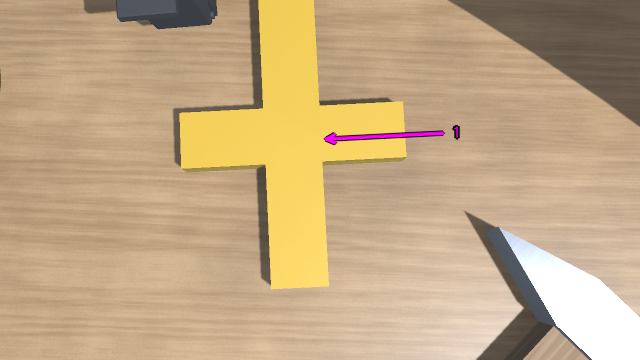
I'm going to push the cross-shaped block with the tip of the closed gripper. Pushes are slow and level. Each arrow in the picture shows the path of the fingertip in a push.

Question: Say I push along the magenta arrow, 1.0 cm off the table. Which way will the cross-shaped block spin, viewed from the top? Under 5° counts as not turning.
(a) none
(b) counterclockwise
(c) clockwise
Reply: a
